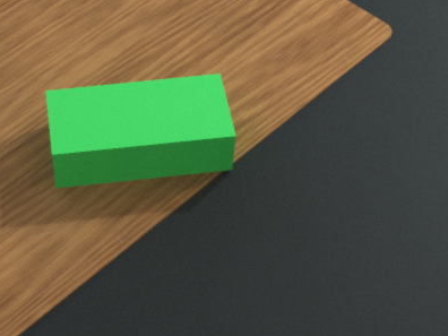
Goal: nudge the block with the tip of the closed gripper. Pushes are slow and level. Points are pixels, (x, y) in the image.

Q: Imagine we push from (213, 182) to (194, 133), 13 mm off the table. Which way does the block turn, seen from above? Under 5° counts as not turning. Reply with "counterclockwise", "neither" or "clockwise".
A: counterclockwise
